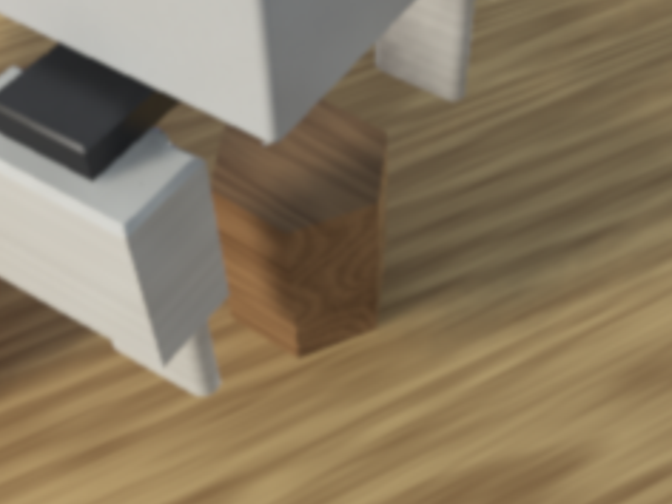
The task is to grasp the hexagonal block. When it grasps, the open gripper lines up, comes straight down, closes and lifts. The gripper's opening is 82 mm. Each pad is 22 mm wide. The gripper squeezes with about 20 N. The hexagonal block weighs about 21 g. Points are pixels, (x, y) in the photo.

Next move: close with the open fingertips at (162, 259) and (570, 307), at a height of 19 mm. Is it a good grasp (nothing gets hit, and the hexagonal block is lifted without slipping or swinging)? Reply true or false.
true
